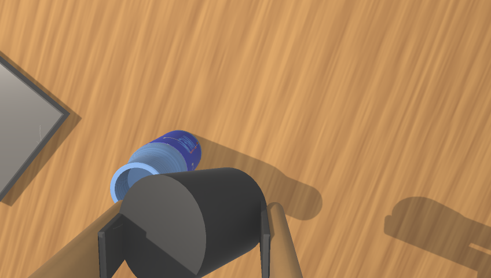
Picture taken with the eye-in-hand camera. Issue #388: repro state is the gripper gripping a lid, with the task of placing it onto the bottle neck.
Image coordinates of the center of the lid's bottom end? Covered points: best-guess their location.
[228, 210]
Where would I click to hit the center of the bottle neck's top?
[137, 190]
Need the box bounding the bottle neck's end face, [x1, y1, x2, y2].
[110, 164, 163, 215]
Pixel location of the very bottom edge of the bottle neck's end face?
[138, 215]
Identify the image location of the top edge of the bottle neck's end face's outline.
[136, 163]
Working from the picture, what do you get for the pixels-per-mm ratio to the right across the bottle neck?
2.6
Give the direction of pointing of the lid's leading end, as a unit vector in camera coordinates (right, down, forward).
[0.48, 0.02, 0.88]
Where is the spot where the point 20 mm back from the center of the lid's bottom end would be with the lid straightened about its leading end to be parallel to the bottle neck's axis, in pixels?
[223, 238]
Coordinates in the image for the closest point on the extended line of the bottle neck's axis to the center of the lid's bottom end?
[104, 219]
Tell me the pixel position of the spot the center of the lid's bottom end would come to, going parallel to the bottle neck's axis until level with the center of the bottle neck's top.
[233, 183]
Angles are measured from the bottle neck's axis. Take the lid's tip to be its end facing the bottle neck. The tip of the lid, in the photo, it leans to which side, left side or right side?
right
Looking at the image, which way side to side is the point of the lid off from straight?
Right
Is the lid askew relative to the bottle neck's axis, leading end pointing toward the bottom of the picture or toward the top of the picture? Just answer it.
down
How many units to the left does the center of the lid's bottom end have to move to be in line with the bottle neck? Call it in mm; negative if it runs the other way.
+38
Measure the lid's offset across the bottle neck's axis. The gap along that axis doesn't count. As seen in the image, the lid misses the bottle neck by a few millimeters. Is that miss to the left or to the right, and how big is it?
To the right, 38 mm
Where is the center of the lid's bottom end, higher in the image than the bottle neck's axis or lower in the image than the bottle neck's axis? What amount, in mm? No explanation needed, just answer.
3 mm higher
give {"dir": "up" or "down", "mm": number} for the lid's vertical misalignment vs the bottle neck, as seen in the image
{"dir": "up", "mm": 3}
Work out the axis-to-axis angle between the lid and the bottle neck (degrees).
29.5
